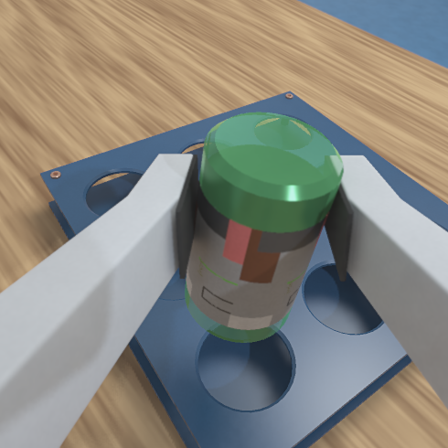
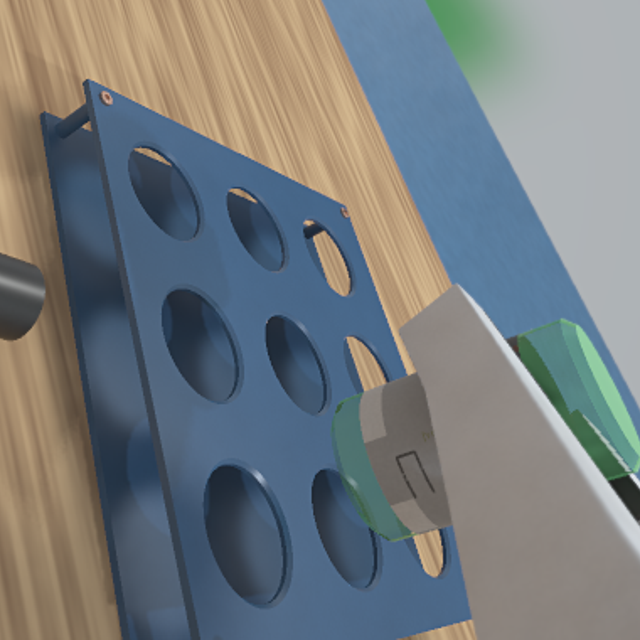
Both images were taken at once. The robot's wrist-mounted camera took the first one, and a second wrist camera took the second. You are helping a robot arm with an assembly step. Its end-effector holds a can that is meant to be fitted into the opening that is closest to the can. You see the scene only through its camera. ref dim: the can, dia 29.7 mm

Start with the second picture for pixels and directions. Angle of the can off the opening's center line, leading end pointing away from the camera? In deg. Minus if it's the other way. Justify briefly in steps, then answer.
Leading end at (362, 470)
50 mm back along its center line: (595, 393)
If it were straight, that would be at (588, 388)
The difference has a component of 5.2 px away from the camera
At about 1.16 px/mm, that's 5.2 / 1.16 = 4.5 mm
Its rear end leans asin(4.5 / 50) = 5° that way, so its leading end points towards the camera
Answer: -5
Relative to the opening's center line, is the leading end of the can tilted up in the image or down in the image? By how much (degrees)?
up, 1°
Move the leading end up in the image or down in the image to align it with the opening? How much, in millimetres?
down, 3.8 mm
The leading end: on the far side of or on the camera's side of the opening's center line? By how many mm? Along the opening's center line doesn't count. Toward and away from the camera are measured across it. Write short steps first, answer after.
The second picture: leading end at (362, 470), opening at (249, 530)
The first picture: leading end at (237, 298), opening at (245, 359)
Let g be the gap along the axis, d the offset away from the second picture's camera, and s the offset downward in the second picture
s ≈ -3.8 mm
In the second picture it looks 26.9 mm out along the axis: 0.83 g + 0.56 d + 0.01 s = 26.9
In the first picture it looks -5.3 mm across the axis (right is positive): 0.58 d + 0.82 s = -5.3
Solving: g = 35.0 mm, d = -3.8 mm
Answer: camera's side, 3.8 mm
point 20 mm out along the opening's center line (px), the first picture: (251, 328)
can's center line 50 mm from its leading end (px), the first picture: (273, 155)
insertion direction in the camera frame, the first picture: [-0.08, 0.74, 0.67]
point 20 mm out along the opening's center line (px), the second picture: (319, 505)
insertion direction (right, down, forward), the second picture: [-0.74, 0.48, 0.47]
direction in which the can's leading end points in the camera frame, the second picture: [-0.80, 0.44, 0.41]
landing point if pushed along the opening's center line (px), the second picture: (235, 516)
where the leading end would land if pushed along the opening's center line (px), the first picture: (229, 359)
